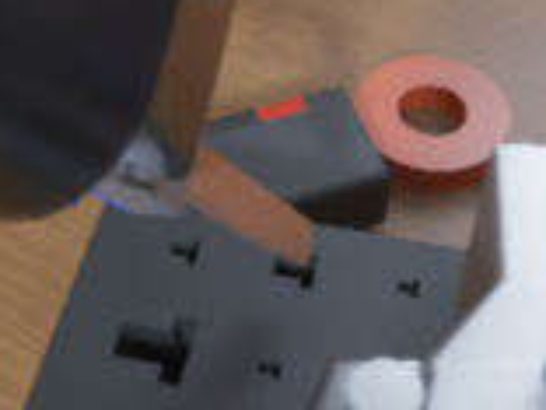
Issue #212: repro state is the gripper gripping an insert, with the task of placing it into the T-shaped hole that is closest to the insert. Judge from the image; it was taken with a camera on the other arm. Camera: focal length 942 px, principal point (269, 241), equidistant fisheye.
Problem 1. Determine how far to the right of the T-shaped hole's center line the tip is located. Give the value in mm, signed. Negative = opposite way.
-0.4
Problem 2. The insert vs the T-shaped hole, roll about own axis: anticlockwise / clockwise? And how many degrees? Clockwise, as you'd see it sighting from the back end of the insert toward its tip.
clockwise, 1 degree
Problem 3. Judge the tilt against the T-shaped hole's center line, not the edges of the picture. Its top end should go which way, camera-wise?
Away from the camera.
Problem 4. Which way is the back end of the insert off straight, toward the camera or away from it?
Toward the camera, by 17°.
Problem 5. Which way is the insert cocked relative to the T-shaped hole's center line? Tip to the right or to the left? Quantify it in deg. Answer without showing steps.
right, 25 degrees
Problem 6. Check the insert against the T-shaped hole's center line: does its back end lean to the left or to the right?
left
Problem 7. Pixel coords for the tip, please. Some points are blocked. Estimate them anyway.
(292, 245)
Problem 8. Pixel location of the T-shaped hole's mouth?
(294, 268)
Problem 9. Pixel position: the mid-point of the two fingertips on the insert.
(119, 139)
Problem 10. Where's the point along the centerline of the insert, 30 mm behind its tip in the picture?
(211, 191)
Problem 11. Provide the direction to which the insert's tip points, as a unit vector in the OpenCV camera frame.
[0.45, 0.29, 0.84]
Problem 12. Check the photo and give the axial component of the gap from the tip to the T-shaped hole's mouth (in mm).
11.4 mm
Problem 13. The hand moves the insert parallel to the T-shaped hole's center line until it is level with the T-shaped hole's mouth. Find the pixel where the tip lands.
(292, 279)
